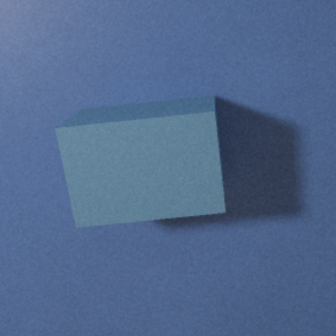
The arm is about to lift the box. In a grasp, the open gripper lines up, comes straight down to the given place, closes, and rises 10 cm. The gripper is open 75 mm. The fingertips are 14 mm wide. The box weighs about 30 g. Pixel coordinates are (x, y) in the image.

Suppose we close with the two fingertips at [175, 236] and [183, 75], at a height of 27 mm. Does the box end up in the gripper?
Yes.
